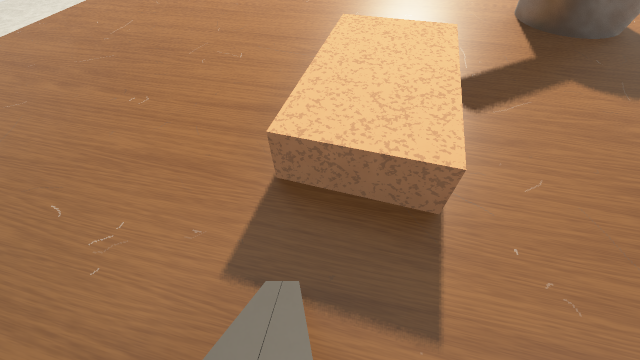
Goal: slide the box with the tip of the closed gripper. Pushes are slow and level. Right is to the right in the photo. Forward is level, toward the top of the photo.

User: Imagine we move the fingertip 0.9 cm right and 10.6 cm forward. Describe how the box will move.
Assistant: It slides, and turns clockwise by about 15° (seen from above).
